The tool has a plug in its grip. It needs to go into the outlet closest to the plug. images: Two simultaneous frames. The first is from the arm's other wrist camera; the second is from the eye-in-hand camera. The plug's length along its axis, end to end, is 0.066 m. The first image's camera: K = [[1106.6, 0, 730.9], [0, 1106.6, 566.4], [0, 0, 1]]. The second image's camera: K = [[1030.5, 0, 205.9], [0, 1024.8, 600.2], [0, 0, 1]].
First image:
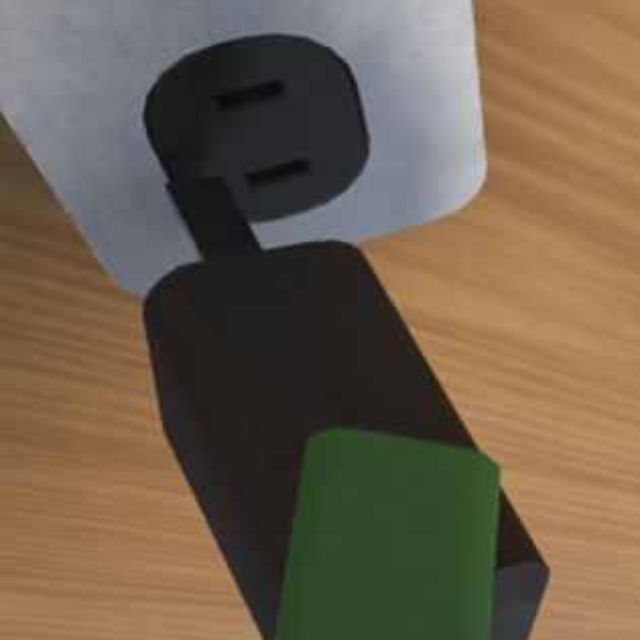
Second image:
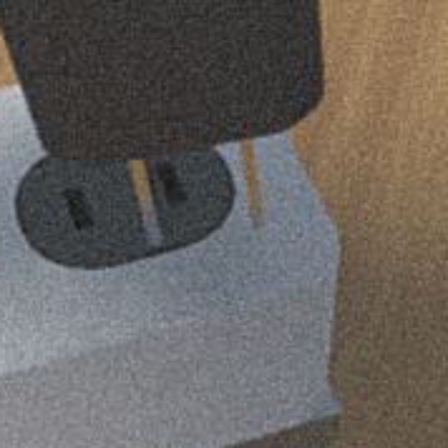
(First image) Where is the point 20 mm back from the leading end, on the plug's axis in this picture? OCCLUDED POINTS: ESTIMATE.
(263, 349)
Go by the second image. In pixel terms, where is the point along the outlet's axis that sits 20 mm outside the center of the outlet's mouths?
(104, 57)
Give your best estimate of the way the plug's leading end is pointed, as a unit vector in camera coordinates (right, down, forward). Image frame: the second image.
[0.16, 0.46, 0.87]
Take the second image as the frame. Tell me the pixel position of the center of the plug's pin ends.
(206, 221)
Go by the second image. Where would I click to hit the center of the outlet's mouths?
(124, 194)
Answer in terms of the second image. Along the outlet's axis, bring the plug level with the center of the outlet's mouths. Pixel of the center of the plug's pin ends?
(207, 236)
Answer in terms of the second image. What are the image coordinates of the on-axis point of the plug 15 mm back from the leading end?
(185, 117)
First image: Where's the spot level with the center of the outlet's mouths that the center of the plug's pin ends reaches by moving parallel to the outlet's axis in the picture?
(190, 207)
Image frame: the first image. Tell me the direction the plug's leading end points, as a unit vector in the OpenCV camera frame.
[-0.52, -0.80, 0.31]
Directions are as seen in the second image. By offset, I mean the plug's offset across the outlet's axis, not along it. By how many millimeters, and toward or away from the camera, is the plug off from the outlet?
9 mm toward the camera.
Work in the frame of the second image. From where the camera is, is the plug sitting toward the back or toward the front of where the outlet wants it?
front
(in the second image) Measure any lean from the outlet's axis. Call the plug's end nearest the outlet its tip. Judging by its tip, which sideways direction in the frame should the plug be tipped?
Left
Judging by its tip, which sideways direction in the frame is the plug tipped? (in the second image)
Right
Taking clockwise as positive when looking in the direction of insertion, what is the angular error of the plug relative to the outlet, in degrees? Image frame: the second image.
14°
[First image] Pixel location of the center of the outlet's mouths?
(264, 137)
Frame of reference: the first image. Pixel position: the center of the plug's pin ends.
(197, 224)
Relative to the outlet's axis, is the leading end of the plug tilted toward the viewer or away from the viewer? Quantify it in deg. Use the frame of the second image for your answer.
3 deg toward
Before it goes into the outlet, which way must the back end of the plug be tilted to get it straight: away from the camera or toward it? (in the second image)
The back end must be tilted 3° toward the camera.
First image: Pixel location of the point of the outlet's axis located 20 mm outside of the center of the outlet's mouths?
(326, 277)
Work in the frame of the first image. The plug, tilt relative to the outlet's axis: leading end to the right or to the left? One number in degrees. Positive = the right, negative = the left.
-5
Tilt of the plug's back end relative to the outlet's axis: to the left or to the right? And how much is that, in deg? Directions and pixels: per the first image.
5 deg right
